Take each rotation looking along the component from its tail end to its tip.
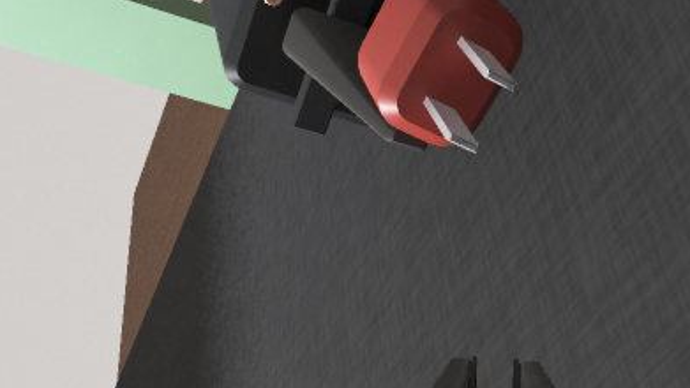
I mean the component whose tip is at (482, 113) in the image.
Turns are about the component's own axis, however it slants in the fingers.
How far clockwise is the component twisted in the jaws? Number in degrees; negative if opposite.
-8
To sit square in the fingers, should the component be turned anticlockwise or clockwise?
Clockwise
